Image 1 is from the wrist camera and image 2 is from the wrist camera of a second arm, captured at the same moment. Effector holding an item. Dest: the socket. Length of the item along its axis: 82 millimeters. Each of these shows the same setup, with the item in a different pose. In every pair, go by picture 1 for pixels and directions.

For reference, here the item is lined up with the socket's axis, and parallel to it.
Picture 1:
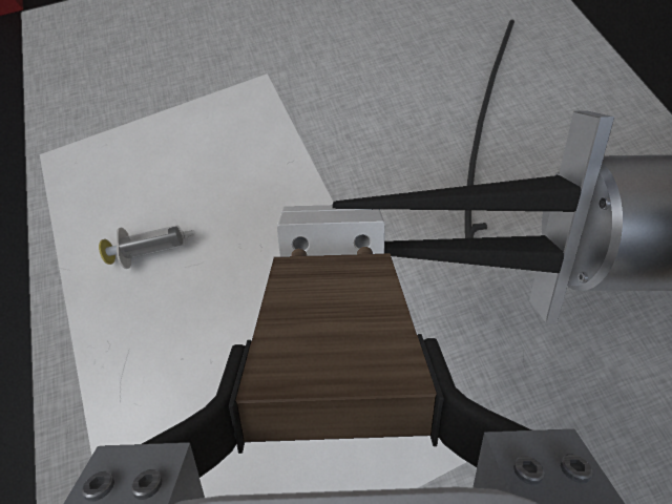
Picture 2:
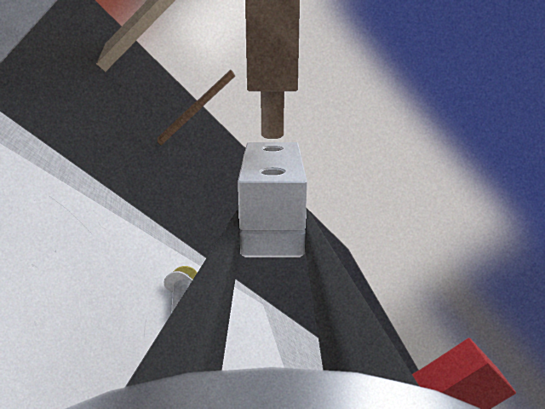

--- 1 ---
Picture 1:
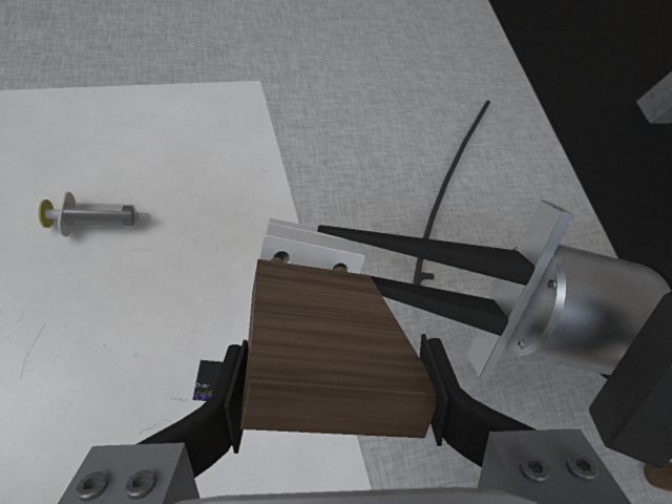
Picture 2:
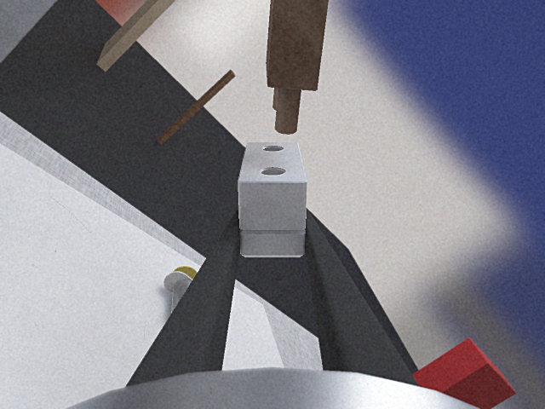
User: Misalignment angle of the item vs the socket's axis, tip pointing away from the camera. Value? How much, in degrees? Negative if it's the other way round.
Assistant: +4

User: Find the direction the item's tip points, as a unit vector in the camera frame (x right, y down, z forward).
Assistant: [-0.16, -0.34, 0.93]

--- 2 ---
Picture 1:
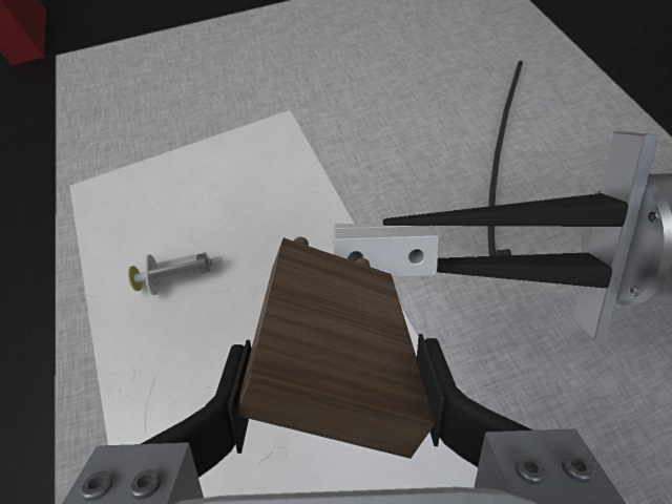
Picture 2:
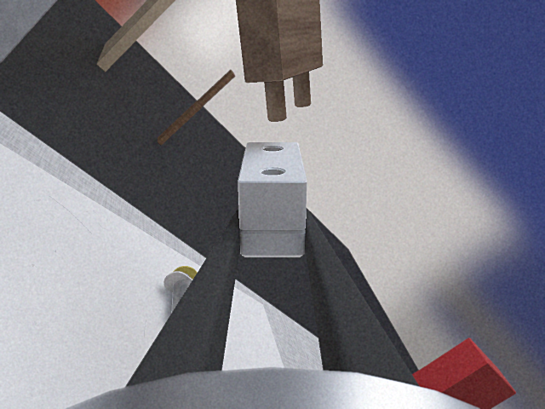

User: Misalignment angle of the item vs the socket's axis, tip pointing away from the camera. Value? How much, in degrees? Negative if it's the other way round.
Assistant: -5

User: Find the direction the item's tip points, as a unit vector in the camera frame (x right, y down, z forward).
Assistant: [-0.02, -0.44, 0.90]

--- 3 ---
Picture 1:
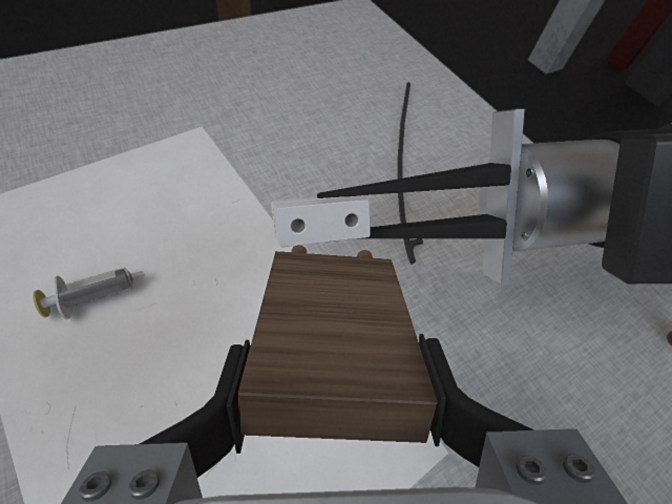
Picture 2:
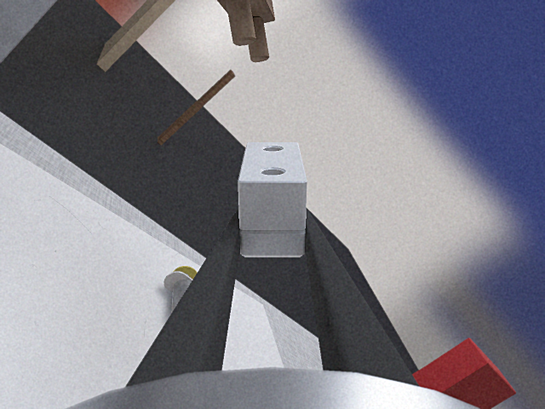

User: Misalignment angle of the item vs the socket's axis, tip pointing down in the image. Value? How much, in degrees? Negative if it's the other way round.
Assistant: -10

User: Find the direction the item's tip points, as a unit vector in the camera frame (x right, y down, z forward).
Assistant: [-0.02, -0.44, 0.90]

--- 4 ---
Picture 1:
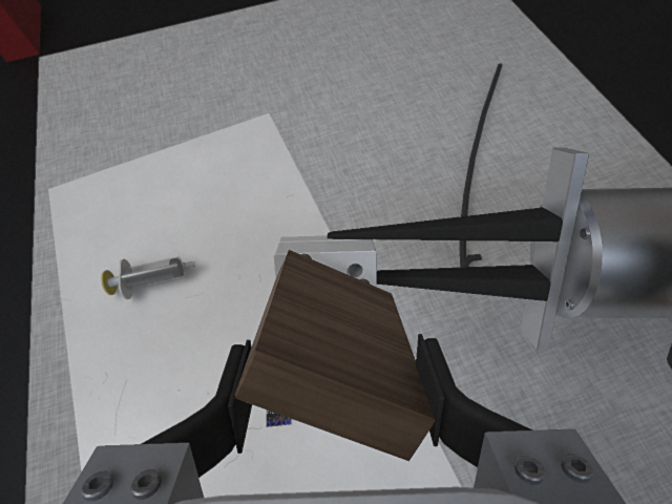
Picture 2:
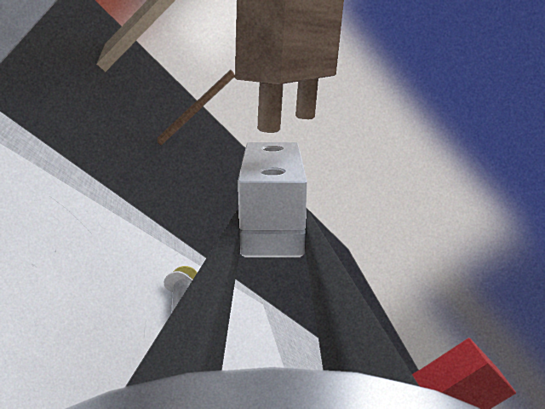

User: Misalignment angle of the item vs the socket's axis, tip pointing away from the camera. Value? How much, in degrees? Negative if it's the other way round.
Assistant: +3

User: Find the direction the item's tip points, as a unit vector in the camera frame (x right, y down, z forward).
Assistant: [-0.01, -0.31, 0.95]

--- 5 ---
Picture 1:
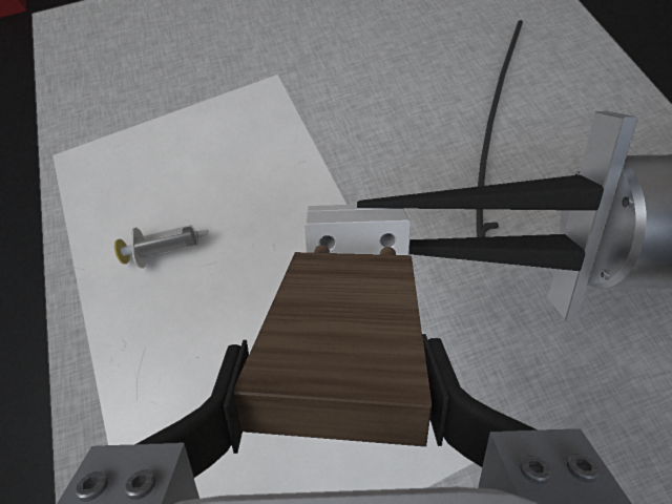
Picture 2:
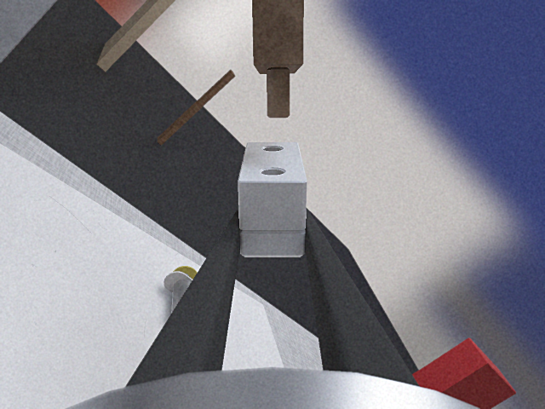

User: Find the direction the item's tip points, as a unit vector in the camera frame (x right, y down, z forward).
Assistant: [0.11, -0.45, 0.88]
